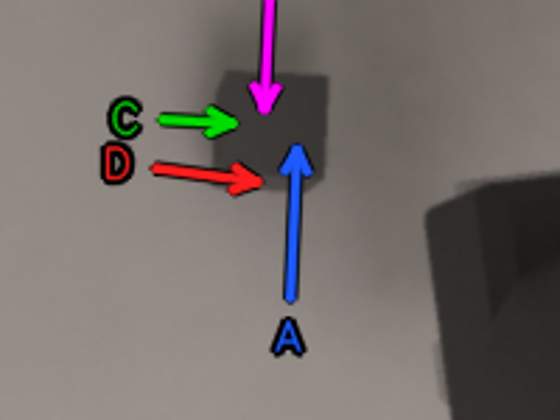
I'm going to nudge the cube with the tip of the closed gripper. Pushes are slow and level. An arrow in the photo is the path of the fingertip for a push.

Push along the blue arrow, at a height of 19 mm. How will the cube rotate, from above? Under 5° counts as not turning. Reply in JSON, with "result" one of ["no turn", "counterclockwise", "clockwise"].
{"result": "counterclockwise"}
